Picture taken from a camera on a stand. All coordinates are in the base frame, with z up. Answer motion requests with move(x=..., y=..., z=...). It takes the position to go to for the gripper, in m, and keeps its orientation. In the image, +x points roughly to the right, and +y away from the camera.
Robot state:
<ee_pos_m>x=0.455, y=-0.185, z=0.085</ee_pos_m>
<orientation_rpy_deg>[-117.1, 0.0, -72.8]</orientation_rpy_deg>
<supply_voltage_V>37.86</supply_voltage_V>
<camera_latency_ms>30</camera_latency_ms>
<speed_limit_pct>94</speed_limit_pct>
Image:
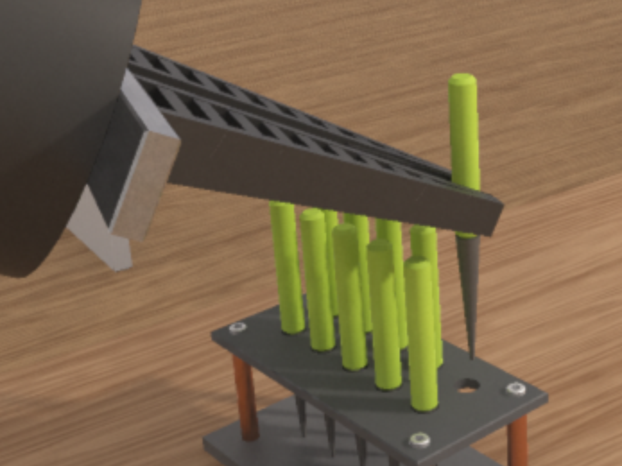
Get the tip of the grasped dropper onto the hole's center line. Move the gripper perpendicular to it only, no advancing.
move(x=0.453, y=-0.186, z=0.085)
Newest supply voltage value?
37.86 V
